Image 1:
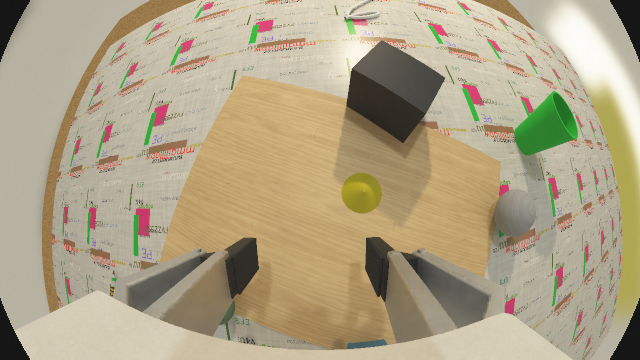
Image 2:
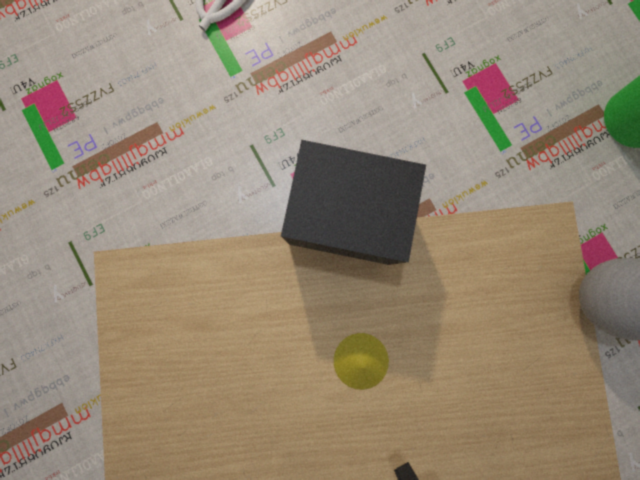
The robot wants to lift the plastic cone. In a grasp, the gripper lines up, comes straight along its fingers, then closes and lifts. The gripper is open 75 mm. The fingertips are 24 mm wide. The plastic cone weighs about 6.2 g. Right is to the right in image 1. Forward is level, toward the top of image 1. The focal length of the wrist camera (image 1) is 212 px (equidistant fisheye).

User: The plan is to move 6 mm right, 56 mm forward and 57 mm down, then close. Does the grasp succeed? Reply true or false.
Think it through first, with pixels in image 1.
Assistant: Open fingertips: [283, 192] and [358, 191]
Their height above the table: 8 mm
Way in: a finger hits the plastic cone at [364, 191].
Answer: false

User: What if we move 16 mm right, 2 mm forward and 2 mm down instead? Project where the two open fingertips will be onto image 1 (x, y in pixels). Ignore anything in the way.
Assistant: [280, 251] and [387, 248]

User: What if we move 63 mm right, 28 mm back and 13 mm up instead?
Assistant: [350, 300] and [453, 285]

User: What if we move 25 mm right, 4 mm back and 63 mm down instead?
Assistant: [302, 253] and [378, 251]

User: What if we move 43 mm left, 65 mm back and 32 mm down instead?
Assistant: [226, 314] and [306, 322]

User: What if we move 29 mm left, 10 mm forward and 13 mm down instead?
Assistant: [228, 236] and [323, 239]

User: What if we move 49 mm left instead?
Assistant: [199, 247] and [294, 254]

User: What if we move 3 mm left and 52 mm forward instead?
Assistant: [257, 181] and [359, 180]

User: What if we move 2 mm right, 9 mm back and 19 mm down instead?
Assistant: [266, 262] and [363, 262]
